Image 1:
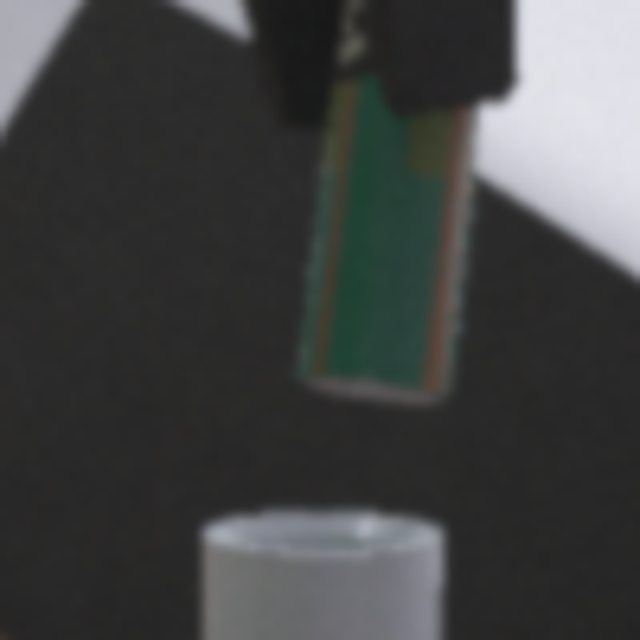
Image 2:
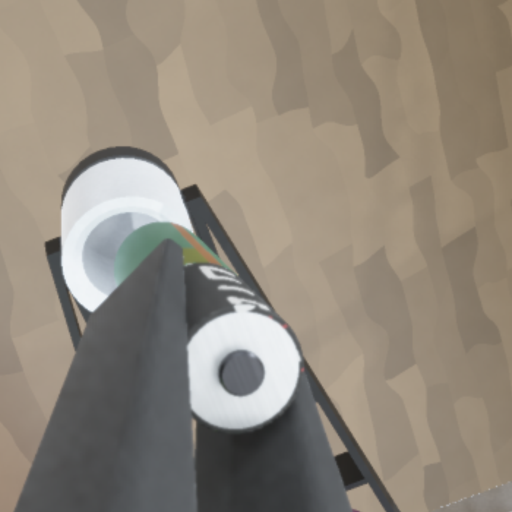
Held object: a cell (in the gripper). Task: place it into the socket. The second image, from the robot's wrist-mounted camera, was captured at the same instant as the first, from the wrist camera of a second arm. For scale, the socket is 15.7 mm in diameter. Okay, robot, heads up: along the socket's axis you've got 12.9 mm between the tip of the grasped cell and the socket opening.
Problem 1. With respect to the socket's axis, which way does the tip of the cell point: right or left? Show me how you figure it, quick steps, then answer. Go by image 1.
Tip at x=372, y=391
20 mm back along its center line: x=397, y=187
If it were straight, that would be at x=371, y=180
The difference has a component of 26.2 px right
At about 10.59 px/mm, that's 26.2 / 10.59 = 2.5 mm
Its back end leans asin(2.5 / 20) = 7° that way, so its tip points left
=> left
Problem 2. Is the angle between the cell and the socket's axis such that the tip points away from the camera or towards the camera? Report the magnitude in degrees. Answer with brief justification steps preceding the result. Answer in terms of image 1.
If it were straight, the cell would be seen about 86° from end-on
It's seen about 96° from end-on
Its back end leans 96 - 86 = 10° away from the camera, so its tip points towards the camera
=> 10° towards
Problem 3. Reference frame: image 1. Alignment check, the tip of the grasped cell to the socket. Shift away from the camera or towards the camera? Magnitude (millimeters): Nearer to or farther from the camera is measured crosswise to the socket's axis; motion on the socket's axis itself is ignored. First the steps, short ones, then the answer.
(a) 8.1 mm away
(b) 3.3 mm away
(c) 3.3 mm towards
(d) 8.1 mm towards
Image 1: tip at x=372, y=391, socket at x=322, y=532
Image 2: tip at x=160, y=267, socket at x=130, y=260
Let g be the gap along the axis, d the offset away from image 1's camera, and s the offset to the right in image 1
s ≈ 4.6 mm
In image 1 it looks 13.3 mm out along the axis: 0.99 g + 0.17 d = 13.3
In image 2 it looks 1.8 mm out along the axis: 0.41 g - 0.91 d - 0.1 s = 1.8
Solving: g = 12.9 mm, d = 3.3 mm
=> c
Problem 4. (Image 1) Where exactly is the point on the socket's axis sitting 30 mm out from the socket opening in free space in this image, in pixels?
x=321, y=209
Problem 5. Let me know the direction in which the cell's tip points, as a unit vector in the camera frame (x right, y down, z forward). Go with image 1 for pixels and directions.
[-0.13, 0.99, 0.08]
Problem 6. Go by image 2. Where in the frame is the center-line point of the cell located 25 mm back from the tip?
x=193, y=310
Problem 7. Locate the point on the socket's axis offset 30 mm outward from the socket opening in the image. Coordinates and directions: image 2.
x=145, y=348
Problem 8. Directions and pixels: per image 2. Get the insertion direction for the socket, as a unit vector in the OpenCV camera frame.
[-0.11, -0.39, 0.91]
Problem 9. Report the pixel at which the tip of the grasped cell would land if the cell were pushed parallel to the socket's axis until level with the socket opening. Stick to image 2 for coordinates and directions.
x=153, y=235
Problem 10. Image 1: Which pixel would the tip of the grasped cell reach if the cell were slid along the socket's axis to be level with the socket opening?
x=371, y=526
